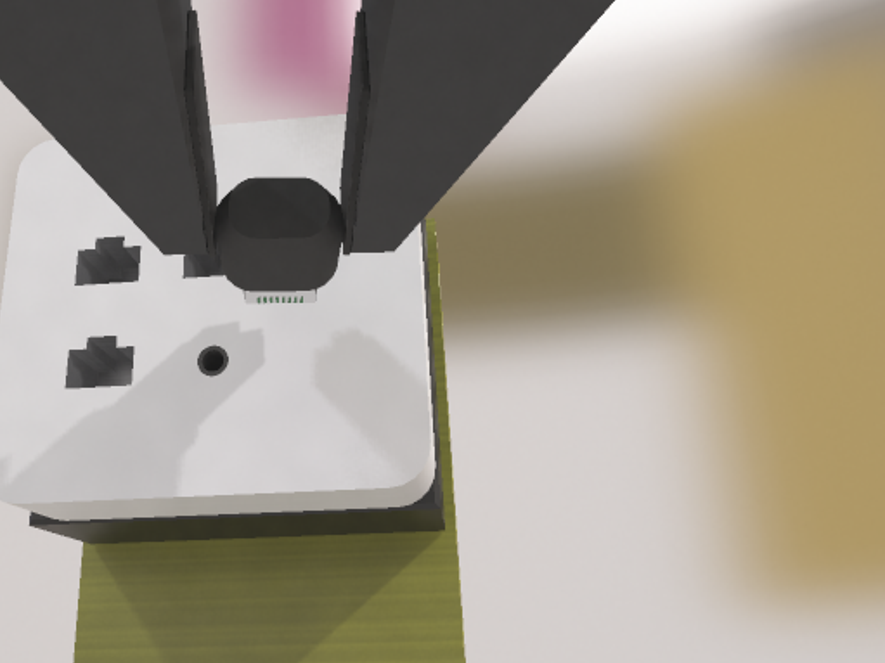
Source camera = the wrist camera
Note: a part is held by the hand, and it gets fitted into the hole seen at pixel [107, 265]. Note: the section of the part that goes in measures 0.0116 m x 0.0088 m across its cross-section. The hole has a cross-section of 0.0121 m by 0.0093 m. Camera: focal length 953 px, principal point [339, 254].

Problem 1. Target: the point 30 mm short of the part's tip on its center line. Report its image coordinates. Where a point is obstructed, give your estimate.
[279, 222]

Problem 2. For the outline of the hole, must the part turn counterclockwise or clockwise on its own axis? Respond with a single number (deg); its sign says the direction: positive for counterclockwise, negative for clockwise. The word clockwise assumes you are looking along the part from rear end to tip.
0

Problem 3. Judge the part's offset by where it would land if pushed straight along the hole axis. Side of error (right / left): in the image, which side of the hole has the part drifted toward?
Right

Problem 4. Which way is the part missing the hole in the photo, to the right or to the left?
It's missing it to the right.

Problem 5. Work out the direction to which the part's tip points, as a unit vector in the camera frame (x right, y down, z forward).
[-0.06, 0.32, 0.95]

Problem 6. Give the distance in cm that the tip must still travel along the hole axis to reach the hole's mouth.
1.02 cm

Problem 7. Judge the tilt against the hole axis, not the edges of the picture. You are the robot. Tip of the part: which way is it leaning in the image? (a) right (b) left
b

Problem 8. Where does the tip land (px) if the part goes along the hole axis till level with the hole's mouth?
[290, 305]

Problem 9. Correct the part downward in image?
No

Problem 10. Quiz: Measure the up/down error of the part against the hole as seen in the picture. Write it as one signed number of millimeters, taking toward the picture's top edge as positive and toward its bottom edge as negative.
-9.3 mm

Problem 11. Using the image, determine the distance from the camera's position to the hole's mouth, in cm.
18.1 cm

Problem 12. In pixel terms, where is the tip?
[280, 284]

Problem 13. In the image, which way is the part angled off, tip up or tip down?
Tip up

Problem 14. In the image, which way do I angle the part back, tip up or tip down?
Tip down
